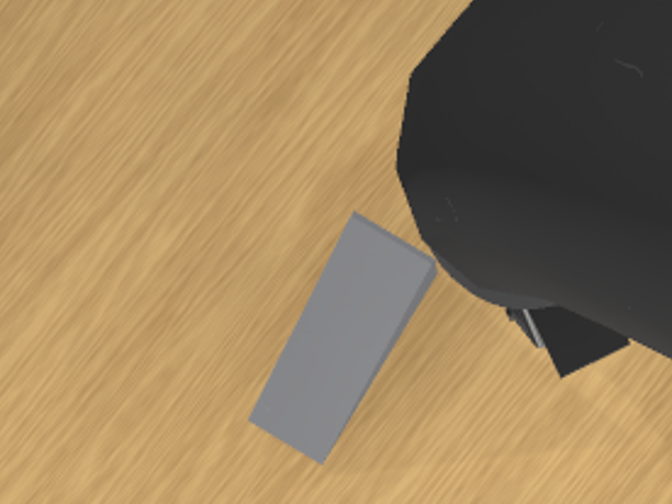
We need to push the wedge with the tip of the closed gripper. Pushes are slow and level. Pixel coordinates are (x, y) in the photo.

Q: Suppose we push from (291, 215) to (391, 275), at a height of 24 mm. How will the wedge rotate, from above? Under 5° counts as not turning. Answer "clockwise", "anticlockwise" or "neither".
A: clockwise
